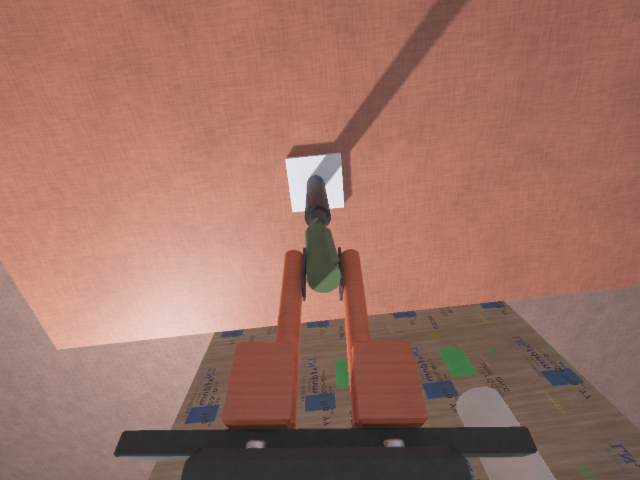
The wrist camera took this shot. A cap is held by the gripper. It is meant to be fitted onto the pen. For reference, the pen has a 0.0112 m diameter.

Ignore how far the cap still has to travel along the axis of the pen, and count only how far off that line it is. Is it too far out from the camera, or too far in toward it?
Too far in toward the camera, 1 mm.

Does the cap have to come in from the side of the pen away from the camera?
No

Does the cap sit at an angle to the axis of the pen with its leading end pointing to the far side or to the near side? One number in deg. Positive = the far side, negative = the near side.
0

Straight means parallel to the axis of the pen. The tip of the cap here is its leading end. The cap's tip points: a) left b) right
a
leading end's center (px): [317, 235]
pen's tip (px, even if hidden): [318, 231]
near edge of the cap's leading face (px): [316, 223]
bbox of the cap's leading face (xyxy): [304, 223, 329, 246]
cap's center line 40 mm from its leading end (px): [322, 270]
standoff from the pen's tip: 9 mm
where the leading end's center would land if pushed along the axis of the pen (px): [316, 229]
